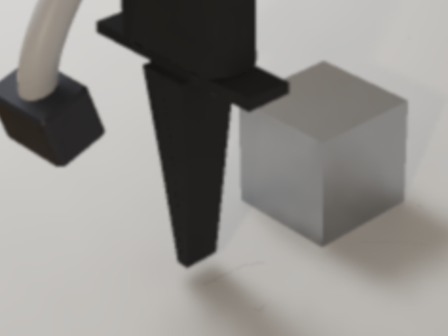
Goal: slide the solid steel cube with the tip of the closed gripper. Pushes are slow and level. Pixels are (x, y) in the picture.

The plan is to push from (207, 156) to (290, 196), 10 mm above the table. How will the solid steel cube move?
It slides, and turns counterclockwise by about 25° (seen from above).
